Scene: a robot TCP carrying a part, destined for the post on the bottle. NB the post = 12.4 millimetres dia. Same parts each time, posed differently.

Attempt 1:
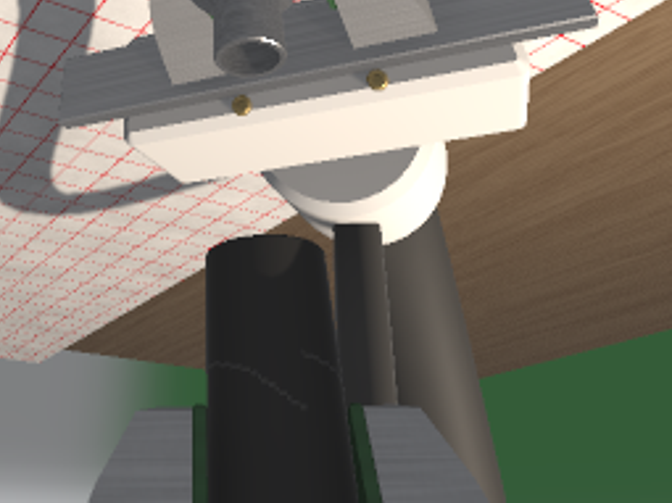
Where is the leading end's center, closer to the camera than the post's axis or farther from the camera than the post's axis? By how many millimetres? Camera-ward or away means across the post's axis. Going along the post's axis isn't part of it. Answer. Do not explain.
0.0 mm
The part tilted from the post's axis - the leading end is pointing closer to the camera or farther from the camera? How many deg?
0°
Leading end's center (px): (264, 254)
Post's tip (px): (250, 59)
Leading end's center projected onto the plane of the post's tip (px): (250, 59)
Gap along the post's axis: 29.7 mm

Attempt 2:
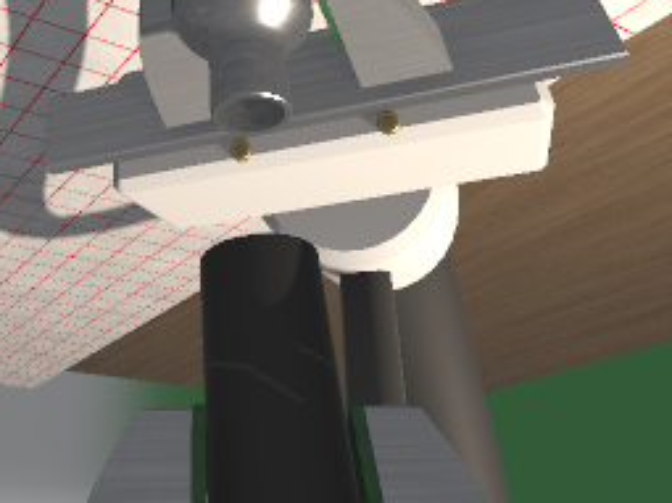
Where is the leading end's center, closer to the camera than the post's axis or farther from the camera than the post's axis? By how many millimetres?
Farther, 5.5 mm
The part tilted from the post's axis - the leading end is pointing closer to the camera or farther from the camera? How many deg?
Farther, 2°
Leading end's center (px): (258, 256)
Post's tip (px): (251, 115)
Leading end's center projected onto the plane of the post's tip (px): (249, 133)
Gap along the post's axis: 17.4 mm

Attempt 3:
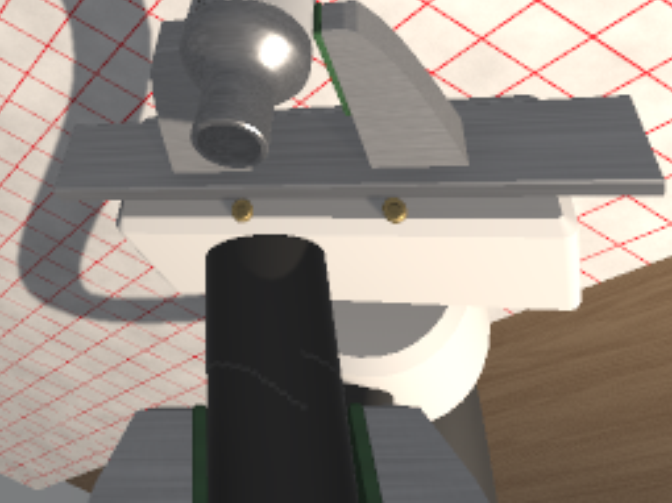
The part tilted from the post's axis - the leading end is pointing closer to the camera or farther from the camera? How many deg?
Closer, 9°
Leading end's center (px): (264, 254)
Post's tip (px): (228, 145)
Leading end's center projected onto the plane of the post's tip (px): (275, 153)
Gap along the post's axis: 15.1 mm

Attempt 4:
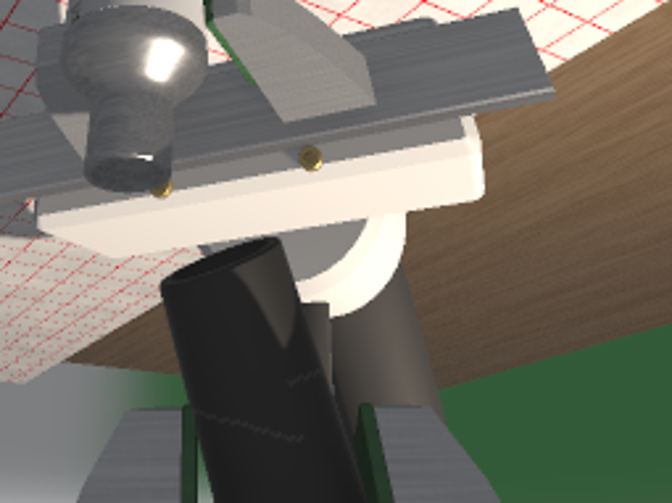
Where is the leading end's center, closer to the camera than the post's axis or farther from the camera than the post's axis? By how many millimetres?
Closer, 2.7 mm
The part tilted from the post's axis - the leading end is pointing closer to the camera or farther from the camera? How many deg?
Closer, 23°
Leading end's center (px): (219, 259)
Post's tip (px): (127, 175)
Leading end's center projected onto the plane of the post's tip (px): (215, 166)
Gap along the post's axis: 11.5 mm

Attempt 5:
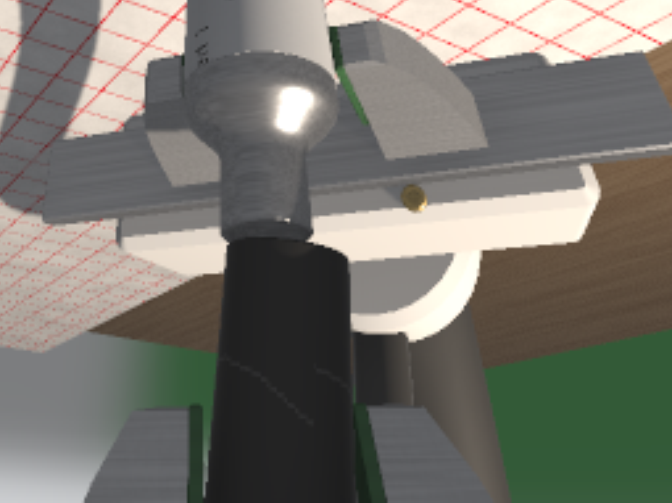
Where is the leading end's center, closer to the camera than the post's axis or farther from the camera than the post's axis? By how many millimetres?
Farther, 1.2 mm
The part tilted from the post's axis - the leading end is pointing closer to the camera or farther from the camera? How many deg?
Closer, 5°
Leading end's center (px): (287, 252)
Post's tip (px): (266, 235)
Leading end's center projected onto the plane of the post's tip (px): (286, 238)
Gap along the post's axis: 1.7 mm

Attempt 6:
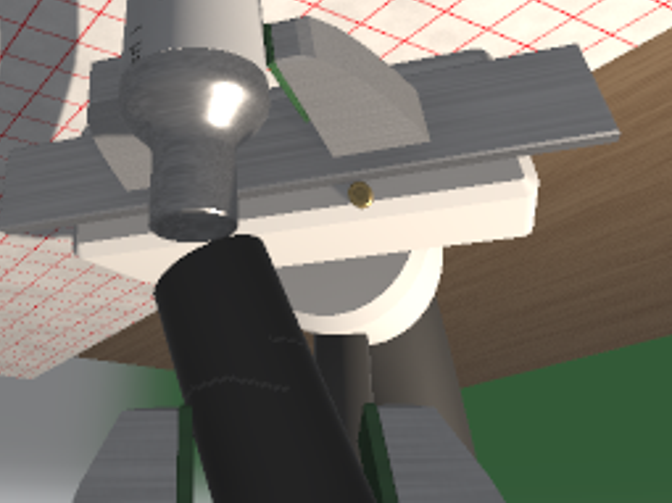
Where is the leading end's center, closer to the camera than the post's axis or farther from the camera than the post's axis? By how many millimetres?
Farther, 3.4 mm
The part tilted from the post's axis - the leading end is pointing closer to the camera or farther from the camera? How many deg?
Farther, 5°
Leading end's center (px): (209, 268)
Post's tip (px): (193, 227)
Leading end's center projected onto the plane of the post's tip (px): (209, 236)
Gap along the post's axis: 4.0 mm

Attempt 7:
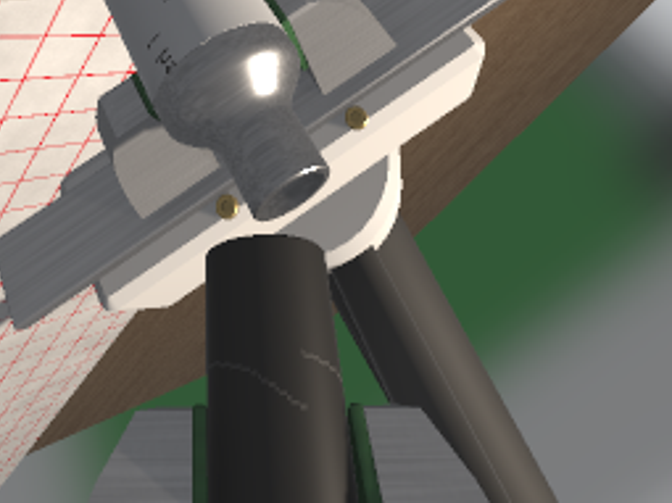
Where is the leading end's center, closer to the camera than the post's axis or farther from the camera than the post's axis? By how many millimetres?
Farther, 2.8 mm
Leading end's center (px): (264, 254)
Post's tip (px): (293, 195)
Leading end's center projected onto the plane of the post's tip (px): (251, 229)
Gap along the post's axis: 3.5 mm

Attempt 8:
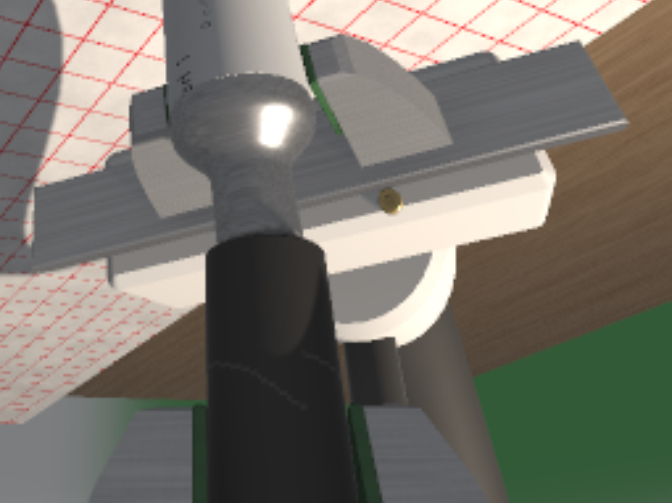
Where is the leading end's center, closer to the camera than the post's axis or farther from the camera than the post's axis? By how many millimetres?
Closer, 4.3 mm
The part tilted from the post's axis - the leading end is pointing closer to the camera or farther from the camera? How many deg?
Closer, 1°
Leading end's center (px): (264, 254)
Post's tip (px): (261, 247)
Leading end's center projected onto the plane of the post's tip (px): (261, 235)
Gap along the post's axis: 2.3 mm
